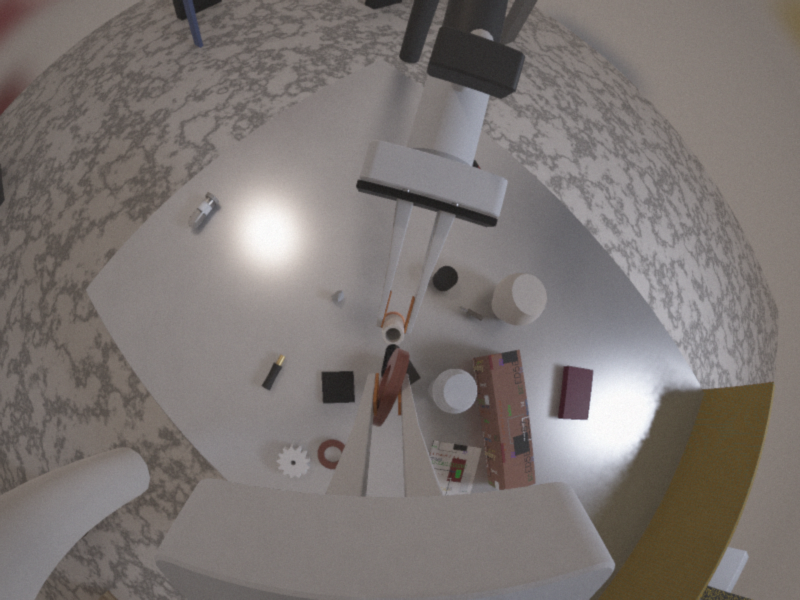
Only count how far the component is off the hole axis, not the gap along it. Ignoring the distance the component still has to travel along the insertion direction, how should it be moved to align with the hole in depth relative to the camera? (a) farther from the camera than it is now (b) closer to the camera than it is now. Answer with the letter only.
b

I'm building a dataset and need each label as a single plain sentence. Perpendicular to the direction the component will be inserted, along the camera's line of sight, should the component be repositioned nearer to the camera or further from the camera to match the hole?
It should be repositioned nearer to the camera.

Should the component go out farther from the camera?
No

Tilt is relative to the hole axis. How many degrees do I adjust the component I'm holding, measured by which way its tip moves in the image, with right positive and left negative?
-3.3°
